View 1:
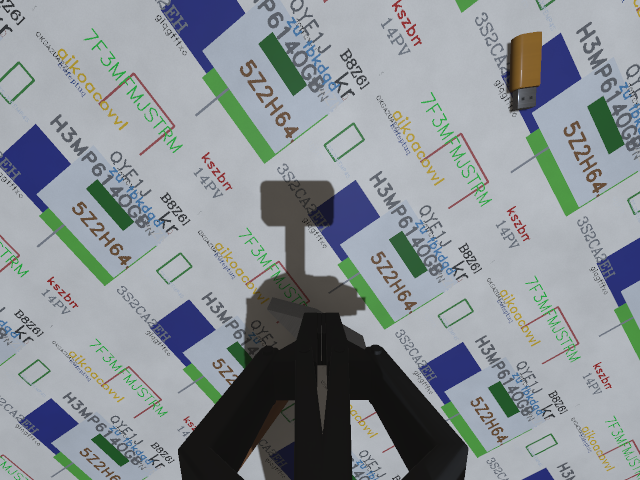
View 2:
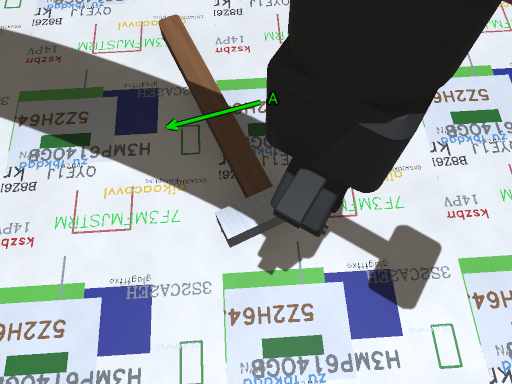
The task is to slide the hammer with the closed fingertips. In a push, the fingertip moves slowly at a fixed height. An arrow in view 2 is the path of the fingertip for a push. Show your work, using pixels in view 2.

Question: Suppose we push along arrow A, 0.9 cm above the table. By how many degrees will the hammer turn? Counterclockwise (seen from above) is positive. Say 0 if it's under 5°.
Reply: Center of mass: (257, 195)
Path: (259, 102) to (168, 126)
Looking along the push, its line passes 7.4 cm right of the center of mass.
Pushing on the right turns it counterclockwise.
Answer: 34
